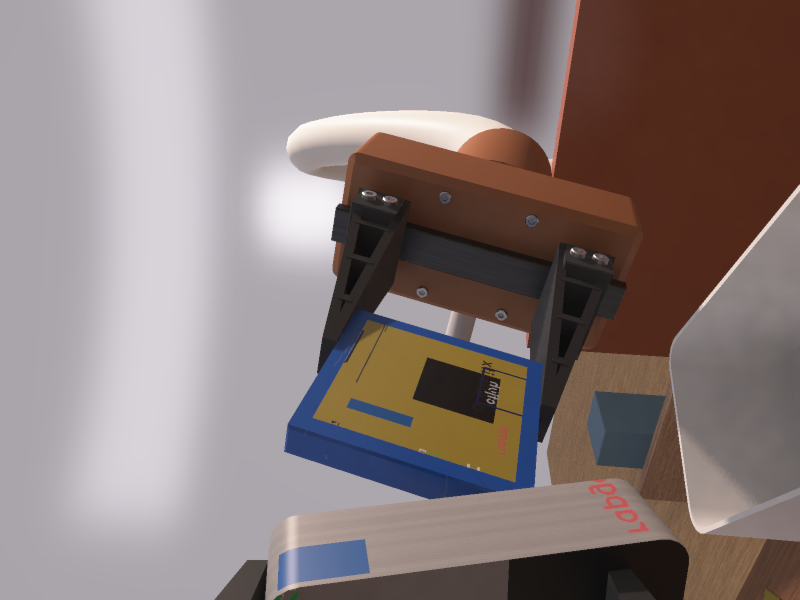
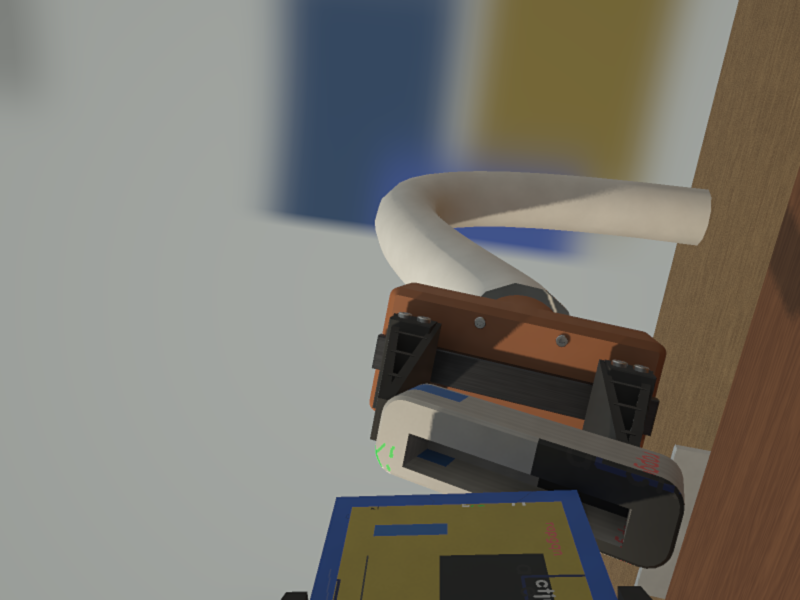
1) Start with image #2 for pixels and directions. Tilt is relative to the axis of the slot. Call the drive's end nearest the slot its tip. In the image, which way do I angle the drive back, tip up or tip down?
Tip down

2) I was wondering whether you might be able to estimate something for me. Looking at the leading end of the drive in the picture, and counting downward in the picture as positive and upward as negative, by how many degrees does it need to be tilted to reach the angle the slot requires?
+14°

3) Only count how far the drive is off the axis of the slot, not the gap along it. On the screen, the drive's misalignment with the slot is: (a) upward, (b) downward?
(b) downward

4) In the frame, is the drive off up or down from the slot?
down

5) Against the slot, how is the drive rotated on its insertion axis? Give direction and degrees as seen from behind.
Anticlockwise 13°

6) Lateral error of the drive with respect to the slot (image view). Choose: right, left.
Left

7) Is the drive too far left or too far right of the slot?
left

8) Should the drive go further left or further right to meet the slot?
right

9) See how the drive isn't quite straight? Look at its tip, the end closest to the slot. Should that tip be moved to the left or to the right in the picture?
Right
